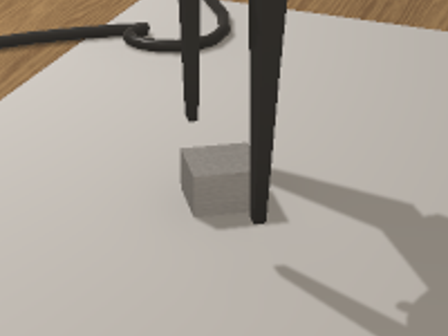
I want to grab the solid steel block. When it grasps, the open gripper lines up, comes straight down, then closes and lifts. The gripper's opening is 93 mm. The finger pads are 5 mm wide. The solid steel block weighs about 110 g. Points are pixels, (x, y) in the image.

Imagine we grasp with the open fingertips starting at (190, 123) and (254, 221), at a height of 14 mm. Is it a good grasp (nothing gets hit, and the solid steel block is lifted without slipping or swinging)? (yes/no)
yes
